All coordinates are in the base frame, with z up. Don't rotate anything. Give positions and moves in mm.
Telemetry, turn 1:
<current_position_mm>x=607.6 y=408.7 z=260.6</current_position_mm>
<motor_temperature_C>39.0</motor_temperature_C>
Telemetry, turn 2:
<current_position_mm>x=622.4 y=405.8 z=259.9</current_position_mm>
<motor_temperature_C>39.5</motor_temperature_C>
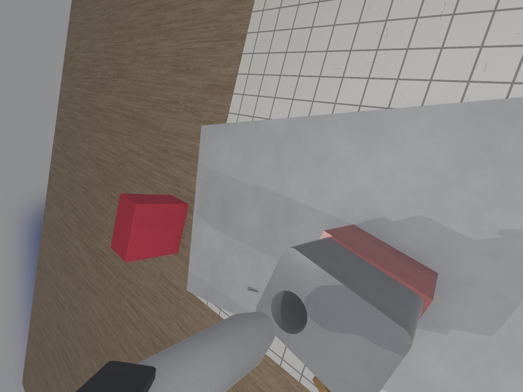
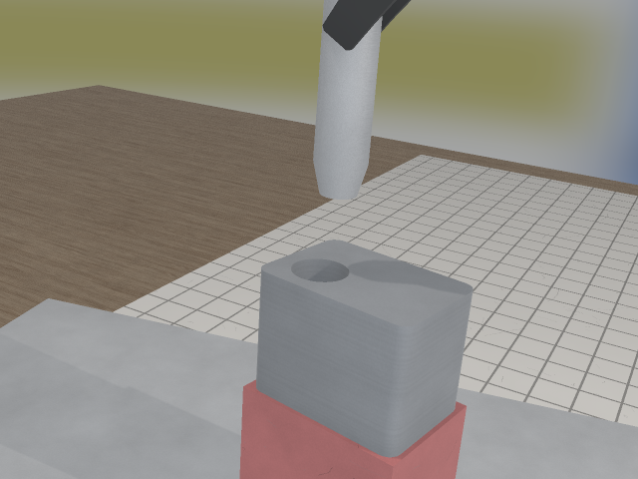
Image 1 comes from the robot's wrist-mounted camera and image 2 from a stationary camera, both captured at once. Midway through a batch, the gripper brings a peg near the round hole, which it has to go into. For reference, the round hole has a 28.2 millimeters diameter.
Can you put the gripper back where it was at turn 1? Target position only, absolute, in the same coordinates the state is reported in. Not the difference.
x=607.6 y=408.7 z=260.6

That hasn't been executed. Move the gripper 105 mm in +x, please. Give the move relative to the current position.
x=105.0 y=0.0 z=0.0

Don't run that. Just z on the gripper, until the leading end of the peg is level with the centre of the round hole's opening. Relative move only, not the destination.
x=0.0 y=0.0 z=-37.5
